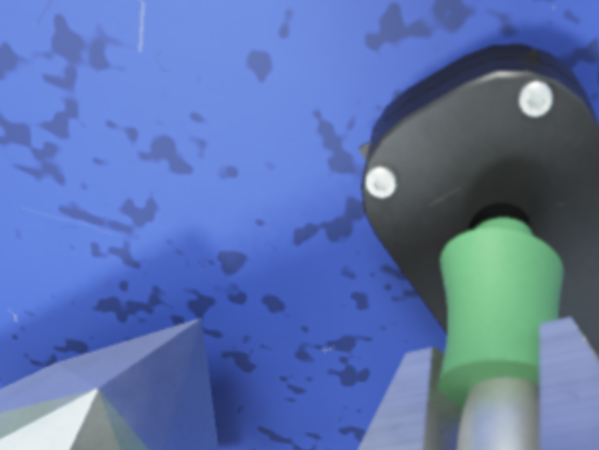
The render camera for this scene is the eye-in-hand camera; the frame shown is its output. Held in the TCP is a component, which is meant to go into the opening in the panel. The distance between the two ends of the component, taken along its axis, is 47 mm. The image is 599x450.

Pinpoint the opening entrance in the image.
(500, 232)

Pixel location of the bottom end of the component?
(501, 236)

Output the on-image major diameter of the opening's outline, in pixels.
65 px

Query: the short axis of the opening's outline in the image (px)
57 px

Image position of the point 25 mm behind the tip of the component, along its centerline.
(505, 408)

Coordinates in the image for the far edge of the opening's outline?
(502, 259)

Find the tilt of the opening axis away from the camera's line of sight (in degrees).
31 degrees

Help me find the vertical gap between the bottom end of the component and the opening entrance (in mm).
4.7 mm

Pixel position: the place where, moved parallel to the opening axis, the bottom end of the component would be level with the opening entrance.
(500, 218)

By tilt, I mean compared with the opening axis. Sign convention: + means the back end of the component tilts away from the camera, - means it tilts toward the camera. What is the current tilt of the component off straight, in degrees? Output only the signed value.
+23

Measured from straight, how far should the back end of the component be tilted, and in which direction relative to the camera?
23°, toward the camera

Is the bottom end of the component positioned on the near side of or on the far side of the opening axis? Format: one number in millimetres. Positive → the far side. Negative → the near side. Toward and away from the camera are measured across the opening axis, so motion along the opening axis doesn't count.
-2.2

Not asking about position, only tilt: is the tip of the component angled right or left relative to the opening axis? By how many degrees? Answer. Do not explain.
right, 3 degrees

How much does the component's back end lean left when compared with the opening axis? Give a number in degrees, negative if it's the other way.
+3
